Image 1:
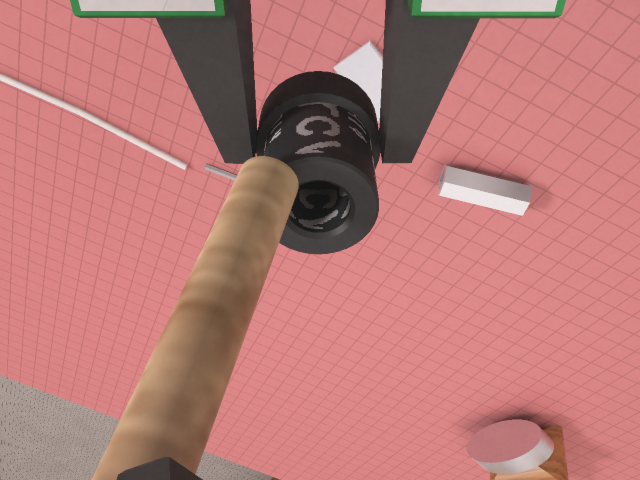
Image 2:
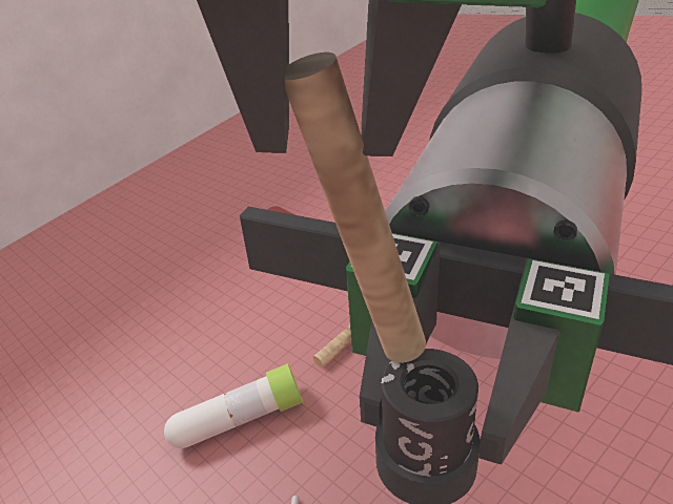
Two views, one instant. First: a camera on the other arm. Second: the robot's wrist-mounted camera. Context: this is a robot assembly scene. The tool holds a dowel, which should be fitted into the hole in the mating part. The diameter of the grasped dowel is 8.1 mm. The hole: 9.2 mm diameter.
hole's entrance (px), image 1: x=318, y=210
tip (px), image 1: x=269, y=180
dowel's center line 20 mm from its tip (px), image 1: x=220, y=296
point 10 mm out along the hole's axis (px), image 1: x=318, y=257
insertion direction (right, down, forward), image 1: [0.00, -0.64, 0.76]
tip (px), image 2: x=404, y=346
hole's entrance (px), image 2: x=429, y=381
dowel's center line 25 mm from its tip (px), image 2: x=370, y=245
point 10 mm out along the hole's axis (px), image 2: x=431, y=341
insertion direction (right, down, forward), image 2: [0.06, 0.80, 0.59]
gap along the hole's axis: 1.1 mm
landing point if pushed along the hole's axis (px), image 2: x=404, y=350
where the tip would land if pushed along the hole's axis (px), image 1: x=269, y=175
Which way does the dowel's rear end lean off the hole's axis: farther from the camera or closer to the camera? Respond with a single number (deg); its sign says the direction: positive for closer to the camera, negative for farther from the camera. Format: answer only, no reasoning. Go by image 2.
3
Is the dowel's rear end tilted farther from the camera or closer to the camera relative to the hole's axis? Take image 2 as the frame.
closer
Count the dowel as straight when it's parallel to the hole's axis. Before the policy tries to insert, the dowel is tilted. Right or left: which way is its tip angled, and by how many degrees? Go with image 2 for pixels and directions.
Right, 14 degrees
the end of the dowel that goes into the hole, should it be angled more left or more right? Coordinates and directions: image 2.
left
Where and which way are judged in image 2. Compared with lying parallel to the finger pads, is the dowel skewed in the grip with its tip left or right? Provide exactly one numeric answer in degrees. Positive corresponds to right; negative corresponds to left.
19
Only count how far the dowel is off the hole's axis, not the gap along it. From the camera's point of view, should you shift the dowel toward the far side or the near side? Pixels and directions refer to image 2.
The near side
